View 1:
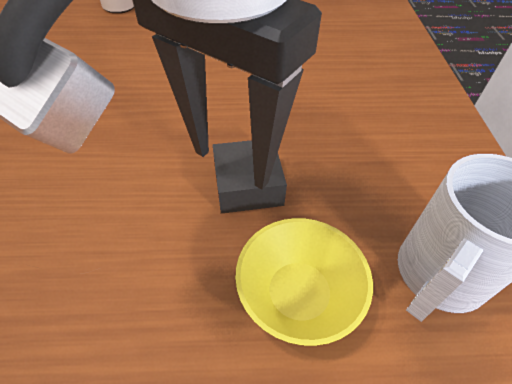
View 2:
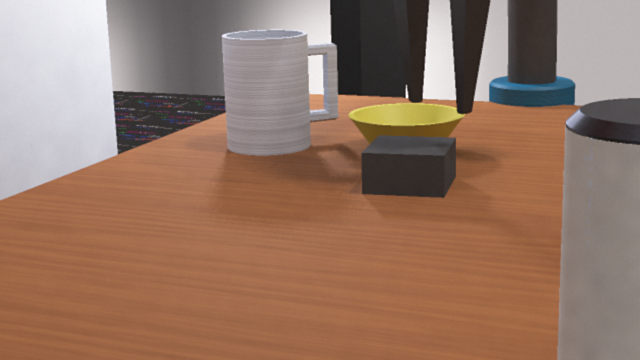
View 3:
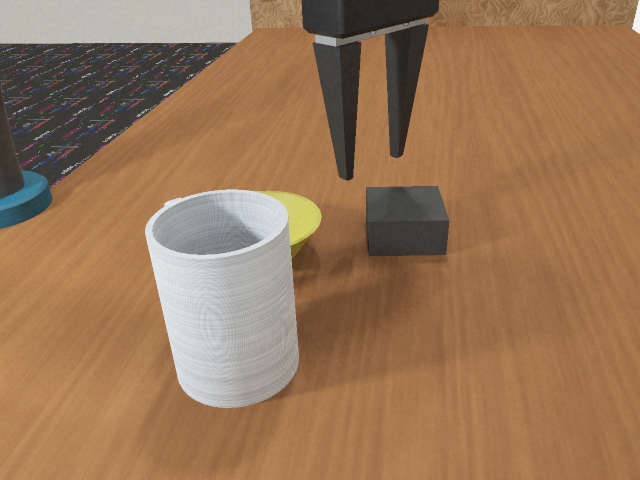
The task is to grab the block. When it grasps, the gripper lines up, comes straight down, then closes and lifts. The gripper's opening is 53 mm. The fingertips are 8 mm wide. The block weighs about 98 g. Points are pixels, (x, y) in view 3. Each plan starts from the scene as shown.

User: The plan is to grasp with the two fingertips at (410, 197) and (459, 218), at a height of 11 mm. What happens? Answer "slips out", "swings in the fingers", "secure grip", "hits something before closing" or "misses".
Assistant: slips out

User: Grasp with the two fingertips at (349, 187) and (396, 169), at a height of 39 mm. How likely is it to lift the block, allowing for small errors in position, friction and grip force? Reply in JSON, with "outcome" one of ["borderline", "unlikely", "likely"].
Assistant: {"outcome": "unlikely"}
